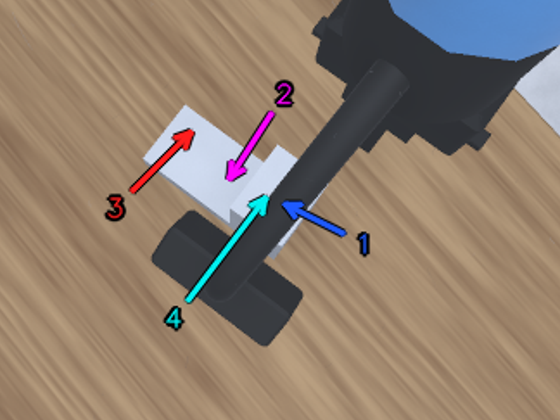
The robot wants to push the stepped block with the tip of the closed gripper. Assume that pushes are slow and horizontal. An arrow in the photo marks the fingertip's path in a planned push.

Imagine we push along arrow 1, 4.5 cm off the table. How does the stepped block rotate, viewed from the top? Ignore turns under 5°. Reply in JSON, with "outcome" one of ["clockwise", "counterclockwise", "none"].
{"outcome": "none"}
